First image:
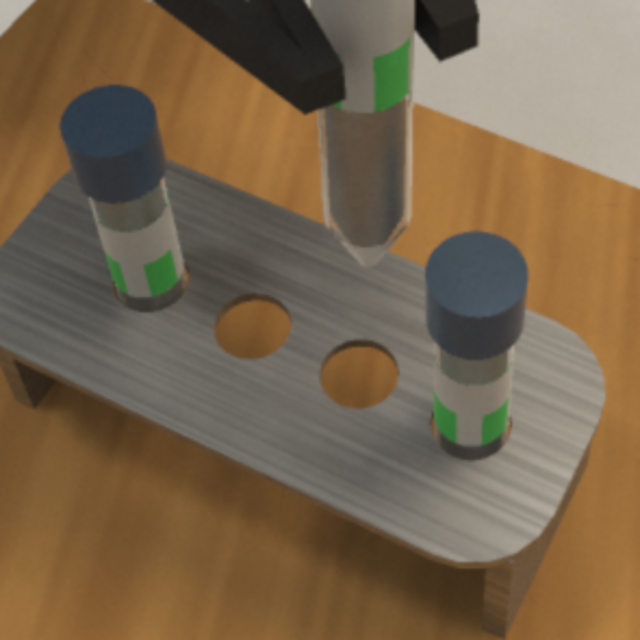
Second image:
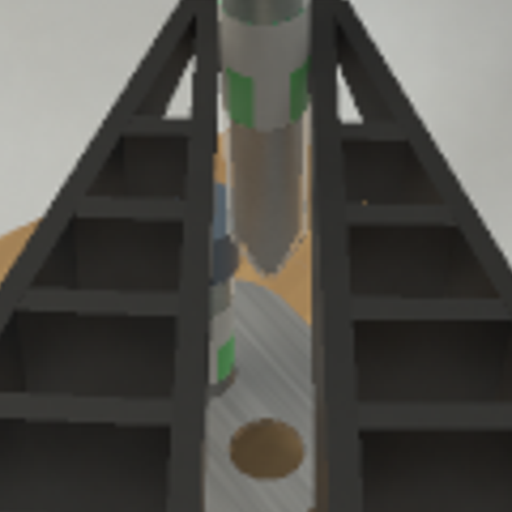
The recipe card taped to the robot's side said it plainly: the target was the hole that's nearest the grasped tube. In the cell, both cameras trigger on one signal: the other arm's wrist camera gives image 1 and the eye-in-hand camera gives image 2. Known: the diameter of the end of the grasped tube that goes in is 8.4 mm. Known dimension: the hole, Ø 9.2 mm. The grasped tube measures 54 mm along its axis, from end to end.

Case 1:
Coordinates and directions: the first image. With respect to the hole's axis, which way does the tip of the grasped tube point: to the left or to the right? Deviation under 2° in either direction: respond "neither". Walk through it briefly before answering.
Tip at [368, 258]
30 mm back along its center line: [363, 47]
If it were straight, that would be at [355, 53]
The difference has a component of 8.3 px to the right
At about 11.95 px/mm, that's 8.3 / 11.95 = 0.7 mm
Its top leans asin(0.7 / 30) = 1° that way, so its tip points to the left
So: neither
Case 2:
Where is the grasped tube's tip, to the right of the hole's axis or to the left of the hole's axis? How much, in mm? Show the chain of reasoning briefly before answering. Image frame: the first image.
Tip at [368, 258], hole at [359, 373]
Gap along the axis ≈ 28.4 mm
Pushed straight in, it lands at [377, 400]
Its miss has a component of 16.1 px to the right
Scale that way ≈ 8.71 px/mm
Offset = 16.1 / 8.71 = 1.8 mm
So: right, 1.8 mm
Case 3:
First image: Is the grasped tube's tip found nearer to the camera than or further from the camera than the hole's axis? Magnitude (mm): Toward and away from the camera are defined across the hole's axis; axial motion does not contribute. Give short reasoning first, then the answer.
The first image: tip at [368, 258], hole at [359, 373]
The second image: tip at [268, 272], hole at [266, 449]
Let g be the gap along the axis, d the offset away from the first image's camera, and s the offset to the right in the first image
s ≈ 1.8 mm
In the first image it looks 11.2 mm out along the axis: 0.5 g + 0.86 d - 0.01 s = 11.2
In the second image it looks 19.3 mm out along the axis: 0.56 g - 0.77 d + 0.3 s = 19.3
Solving: g = 28.6 mm, d = -3.6 mm
So: nearer, 3.6 mm
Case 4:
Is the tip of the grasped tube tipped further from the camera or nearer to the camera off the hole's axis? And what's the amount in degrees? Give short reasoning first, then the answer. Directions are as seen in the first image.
Tip at [368, 258]
30 mm back along its center line: [363, 47]
If it were straight, that would be at [355, 53]
The difference has a component of 5.7 px further from the camera
At about 8.75 px/mm, that's 5.7 / 8.75 = 0.7 mm
Its top leans asin(0.7 / 30) = 1° that way, so its tip points nearer to the camera
So: nearer, 1°
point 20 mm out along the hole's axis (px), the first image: [351, 276]
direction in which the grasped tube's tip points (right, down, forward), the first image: [-0.03, 0.67, 0.75]
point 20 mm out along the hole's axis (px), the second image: [270, 349]
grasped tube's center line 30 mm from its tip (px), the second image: [265, 72]
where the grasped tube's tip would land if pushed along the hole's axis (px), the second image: [264, 422]
